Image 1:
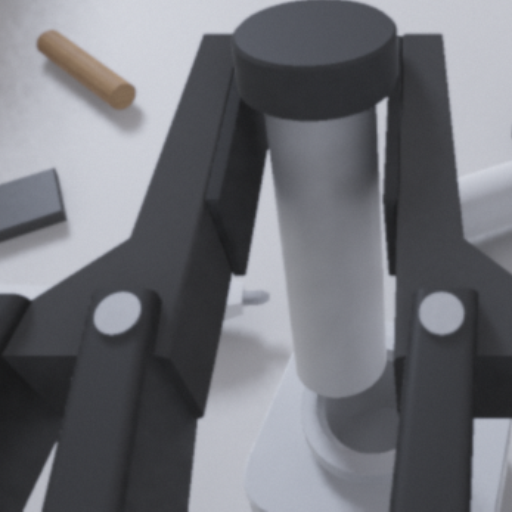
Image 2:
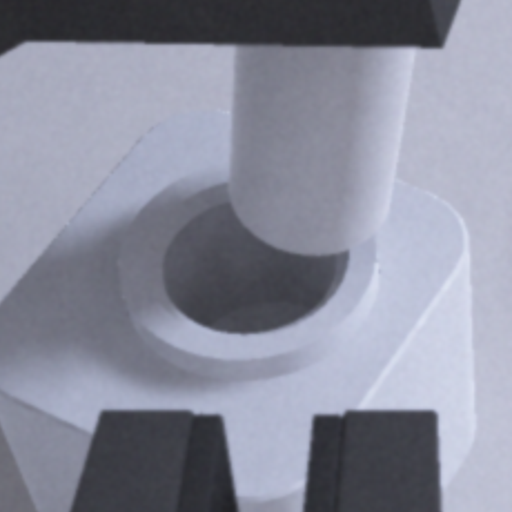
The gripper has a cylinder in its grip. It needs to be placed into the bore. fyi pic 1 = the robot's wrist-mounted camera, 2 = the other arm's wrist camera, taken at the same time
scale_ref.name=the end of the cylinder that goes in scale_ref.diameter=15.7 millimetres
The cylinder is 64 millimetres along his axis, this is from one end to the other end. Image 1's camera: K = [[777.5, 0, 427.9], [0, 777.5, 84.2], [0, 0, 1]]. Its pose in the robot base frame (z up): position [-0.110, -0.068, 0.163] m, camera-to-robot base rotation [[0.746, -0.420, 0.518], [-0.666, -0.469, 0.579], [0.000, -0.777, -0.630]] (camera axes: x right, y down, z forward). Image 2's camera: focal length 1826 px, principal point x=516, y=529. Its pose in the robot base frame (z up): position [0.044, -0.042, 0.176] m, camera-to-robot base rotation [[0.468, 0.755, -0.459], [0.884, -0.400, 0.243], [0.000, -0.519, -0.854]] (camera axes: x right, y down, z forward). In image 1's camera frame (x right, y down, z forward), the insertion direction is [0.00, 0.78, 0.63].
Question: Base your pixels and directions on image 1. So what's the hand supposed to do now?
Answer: Tilt the cylinder's top 10° toward the camera, pivoting on its bottom. Move the cylinder 5.0 mm right and 5.8 mm toward the camera. Then slide it straight in.
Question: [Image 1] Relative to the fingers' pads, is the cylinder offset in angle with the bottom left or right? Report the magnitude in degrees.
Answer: 0°
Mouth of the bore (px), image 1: x=374, y=400
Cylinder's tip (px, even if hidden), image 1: x=341, y=362
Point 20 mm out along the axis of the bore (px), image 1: x=369, y=333
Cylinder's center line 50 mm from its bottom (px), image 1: x=321, y=116
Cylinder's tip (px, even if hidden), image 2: x=309, y=195
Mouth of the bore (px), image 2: x=247, y=255
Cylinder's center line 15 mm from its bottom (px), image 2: x=320, y=90
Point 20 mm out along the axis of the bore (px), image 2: x=219, y=110
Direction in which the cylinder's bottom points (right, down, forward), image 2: [-0.17, 0.48, 0.86]
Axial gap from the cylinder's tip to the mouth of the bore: 3.6 mm
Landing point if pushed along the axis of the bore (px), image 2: x=313, y=220
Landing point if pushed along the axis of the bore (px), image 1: x=342, y=374
